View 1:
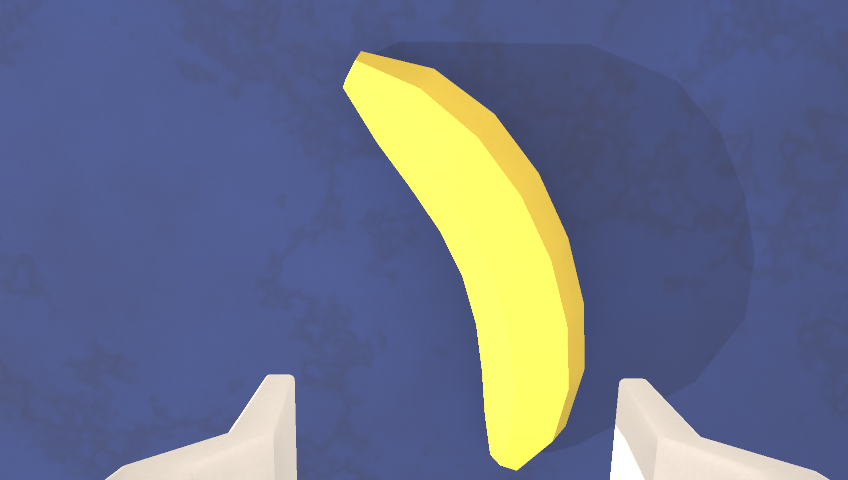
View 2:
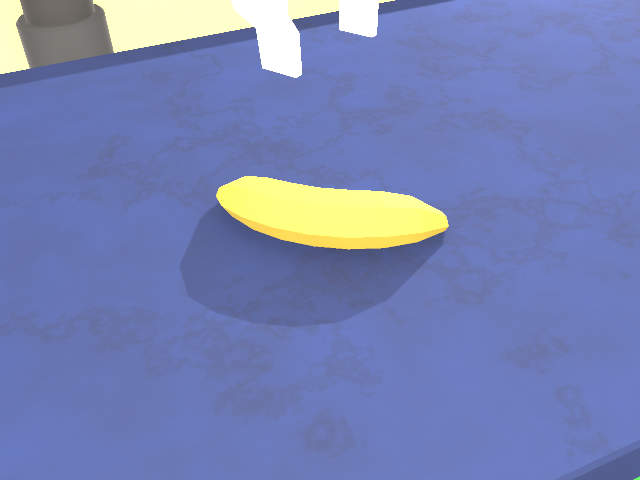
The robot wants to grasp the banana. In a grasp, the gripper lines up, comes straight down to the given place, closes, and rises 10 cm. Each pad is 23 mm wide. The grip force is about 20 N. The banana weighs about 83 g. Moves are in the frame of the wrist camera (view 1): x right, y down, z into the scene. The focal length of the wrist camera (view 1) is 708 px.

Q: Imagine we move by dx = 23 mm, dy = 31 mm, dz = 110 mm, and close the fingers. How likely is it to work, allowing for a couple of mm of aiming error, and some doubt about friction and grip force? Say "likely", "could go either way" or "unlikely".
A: likely
